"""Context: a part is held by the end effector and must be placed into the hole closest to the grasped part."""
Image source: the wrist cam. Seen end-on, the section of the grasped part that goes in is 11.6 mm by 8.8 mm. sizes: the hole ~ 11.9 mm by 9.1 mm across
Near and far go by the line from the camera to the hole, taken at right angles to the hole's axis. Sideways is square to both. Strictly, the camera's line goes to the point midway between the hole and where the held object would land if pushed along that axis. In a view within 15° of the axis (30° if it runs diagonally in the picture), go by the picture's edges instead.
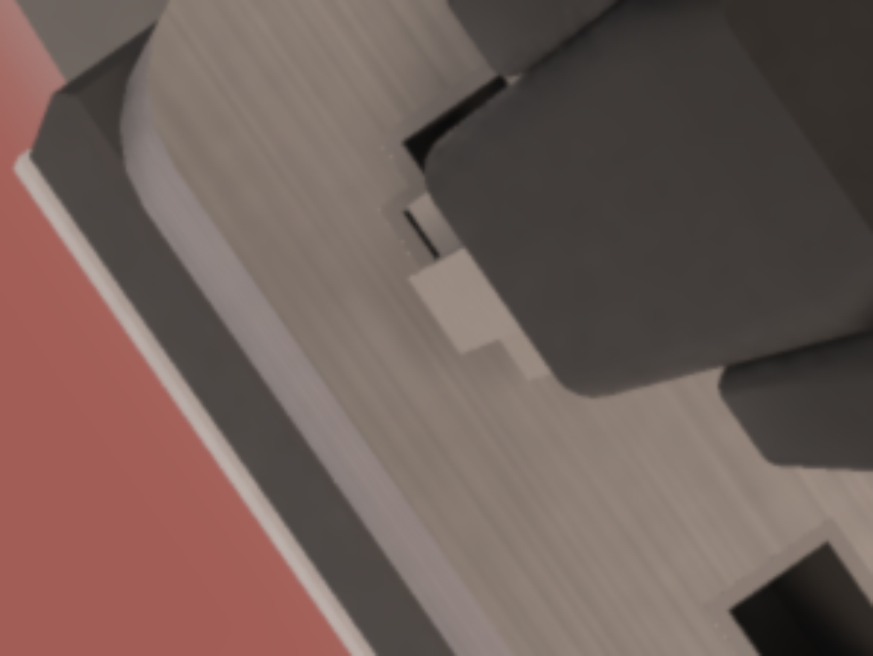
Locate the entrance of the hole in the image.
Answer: (511, 194)
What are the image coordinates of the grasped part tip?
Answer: (515, 259)
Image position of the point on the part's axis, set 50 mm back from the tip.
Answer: (851, 90)
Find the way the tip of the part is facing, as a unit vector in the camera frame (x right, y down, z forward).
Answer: [0.00, 0.01, 1.00]
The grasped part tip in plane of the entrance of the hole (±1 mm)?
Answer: no
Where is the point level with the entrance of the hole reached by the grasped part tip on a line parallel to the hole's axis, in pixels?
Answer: (495, 269)
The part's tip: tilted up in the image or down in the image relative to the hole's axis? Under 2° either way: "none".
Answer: none
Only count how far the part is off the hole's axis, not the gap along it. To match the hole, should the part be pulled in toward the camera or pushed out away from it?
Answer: Pushed out
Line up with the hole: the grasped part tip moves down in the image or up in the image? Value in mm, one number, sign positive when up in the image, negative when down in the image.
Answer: 3.3
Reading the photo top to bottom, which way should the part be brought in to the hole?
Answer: Toward the top
